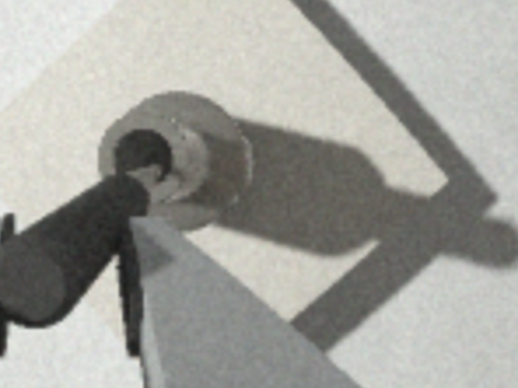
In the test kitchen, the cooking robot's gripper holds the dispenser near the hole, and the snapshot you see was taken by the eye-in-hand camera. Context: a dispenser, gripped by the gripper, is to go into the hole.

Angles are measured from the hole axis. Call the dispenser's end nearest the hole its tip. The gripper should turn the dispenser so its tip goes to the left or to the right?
So the tip goes to the right.
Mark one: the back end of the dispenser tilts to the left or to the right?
right
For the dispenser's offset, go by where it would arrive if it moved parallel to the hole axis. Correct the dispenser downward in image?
No
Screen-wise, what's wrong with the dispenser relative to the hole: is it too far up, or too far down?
It's too far down on the screen.
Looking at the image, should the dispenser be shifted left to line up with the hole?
Yes
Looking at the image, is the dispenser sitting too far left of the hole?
No
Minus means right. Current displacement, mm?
-3 mm
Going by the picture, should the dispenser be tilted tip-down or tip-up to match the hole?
tip-down
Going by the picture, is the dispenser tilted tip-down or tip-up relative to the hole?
tip-up
